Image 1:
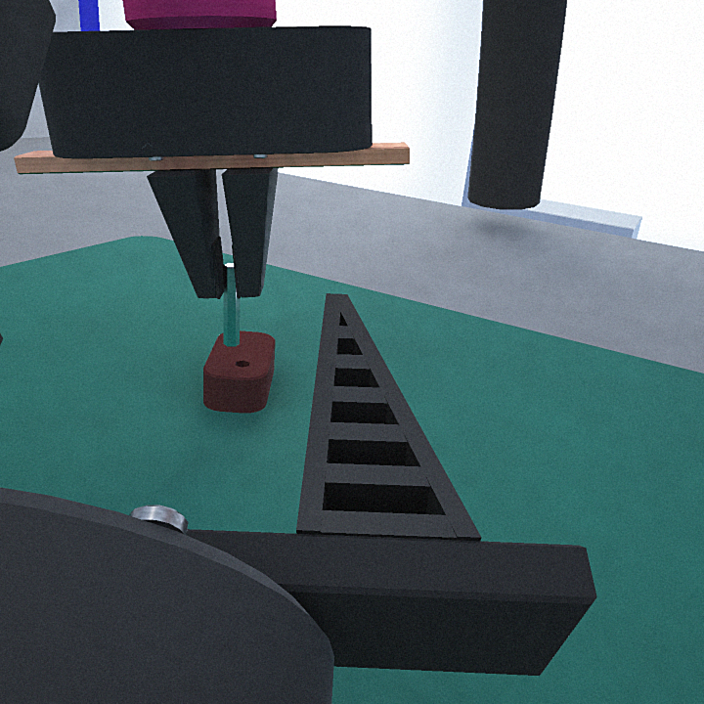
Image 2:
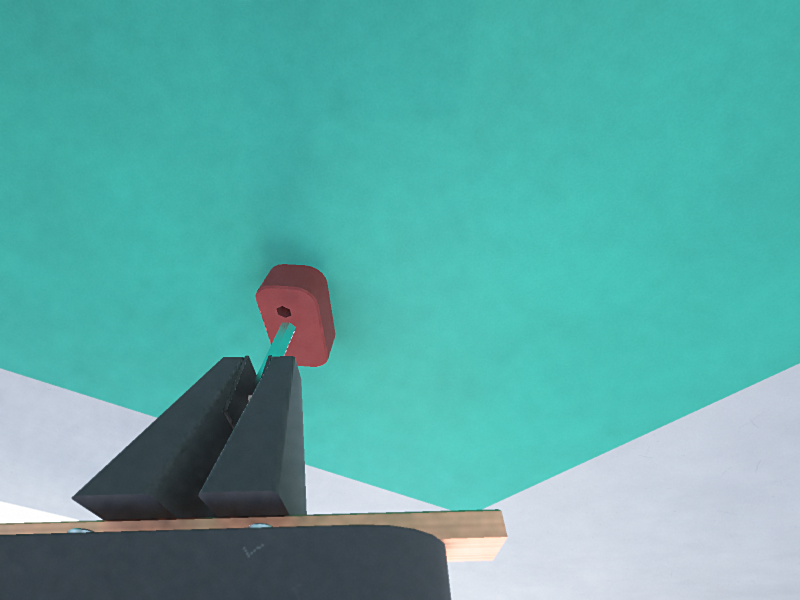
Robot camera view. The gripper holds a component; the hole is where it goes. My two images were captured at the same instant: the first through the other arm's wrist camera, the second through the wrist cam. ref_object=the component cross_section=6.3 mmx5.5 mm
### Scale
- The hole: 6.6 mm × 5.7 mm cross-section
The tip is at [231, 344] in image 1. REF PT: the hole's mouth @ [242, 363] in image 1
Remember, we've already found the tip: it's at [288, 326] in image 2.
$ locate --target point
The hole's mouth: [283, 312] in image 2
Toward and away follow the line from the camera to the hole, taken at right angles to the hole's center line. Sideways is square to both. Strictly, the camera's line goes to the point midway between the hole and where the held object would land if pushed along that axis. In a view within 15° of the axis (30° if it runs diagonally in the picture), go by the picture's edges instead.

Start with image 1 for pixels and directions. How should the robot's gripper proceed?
Roll the component 21.9° anticlockwise, as seen from its tail end. Move the component 4.4 mm to the right and 1.0 mm toward the viewer. Then guide it straight in.
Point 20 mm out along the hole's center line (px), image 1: [243, 318]
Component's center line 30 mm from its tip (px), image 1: [231, 272]
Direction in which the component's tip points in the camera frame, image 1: [-0.08, 0.91, 0.41]
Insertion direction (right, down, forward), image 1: [-0.09, 0.91, 0.41]
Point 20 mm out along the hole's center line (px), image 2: [265, 348]
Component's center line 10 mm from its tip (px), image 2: [279, 345]
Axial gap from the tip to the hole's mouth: 7.9 mm
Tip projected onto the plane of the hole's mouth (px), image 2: [294, 313]
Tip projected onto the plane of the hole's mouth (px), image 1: [231, 362]
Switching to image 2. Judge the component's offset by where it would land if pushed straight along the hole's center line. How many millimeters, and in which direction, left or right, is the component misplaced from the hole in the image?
4.1 mm, right
